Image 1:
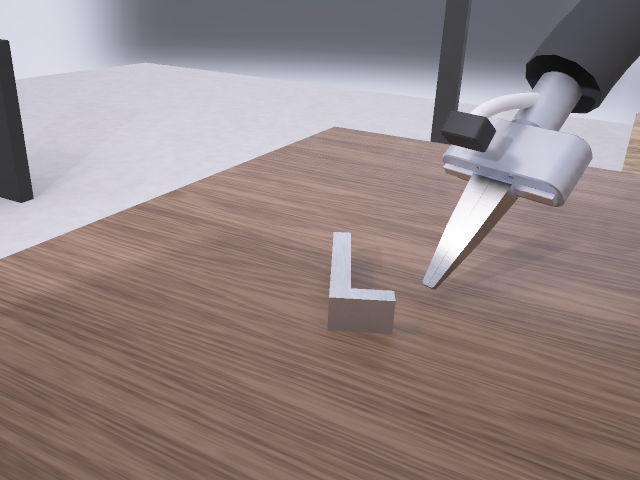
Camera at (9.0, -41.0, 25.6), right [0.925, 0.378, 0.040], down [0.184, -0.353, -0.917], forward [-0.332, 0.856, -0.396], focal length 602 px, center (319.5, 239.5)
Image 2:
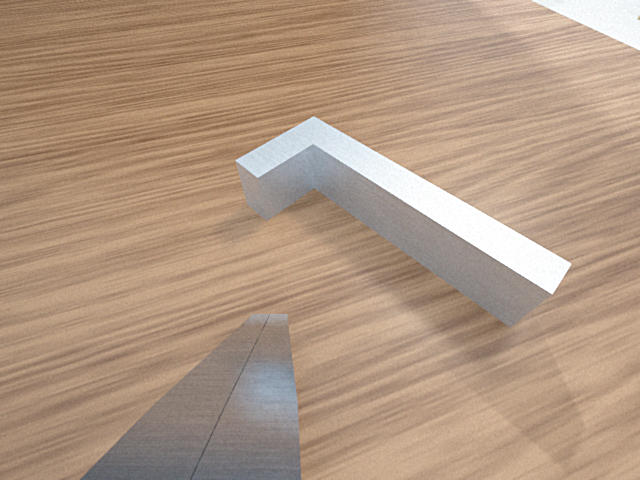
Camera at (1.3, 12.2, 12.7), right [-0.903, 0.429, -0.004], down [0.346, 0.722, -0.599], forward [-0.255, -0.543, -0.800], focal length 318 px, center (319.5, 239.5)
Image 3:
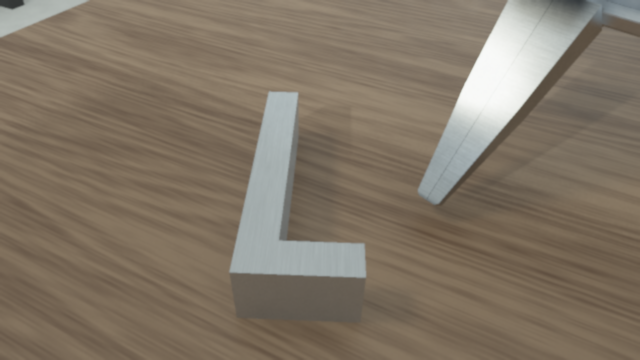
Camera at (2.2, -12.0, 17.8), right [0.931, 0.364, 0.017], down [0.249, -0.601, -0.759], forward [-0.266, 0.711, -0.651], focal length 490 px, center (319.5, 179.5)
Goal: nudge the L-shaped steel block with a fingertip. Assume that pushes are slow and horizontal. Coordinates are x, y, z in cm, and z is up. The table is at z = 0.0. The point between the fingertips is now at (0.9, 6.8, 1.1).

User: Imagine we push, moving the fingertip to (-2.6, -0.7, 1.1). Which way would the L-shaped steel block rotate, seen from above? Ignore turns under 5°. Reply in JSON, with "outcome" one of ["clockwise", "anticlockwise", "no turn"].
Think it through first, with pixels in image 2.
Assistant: The push goes from (271, 318) to (284, 173).
In image 2, it goes mostly up.
The center of mass is at (372, 200). Projected to the push's height, it's at (371, 206).
The push's line passes left of the center of mass.
Pushing up, left of the center of mass, turns it clockwise.
Answer: {"outcome": "clockwise"}

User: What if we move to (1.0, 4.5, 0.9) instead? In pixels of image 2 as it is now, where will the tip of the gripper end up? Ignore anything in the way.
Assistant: (251, 274)
